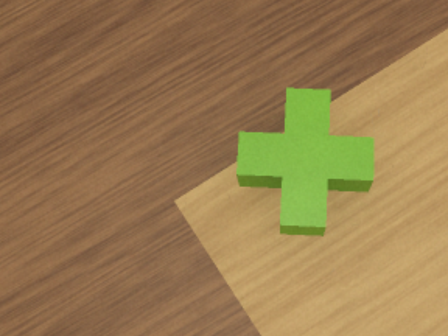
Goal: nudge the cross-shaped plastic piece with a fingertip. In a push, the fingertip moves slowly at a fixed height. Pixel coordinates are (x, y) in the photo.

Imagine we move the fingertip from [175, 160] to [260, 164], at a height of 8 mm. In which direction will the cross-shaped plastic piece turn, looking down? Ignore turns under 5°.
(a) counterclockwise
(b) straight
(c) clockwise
b
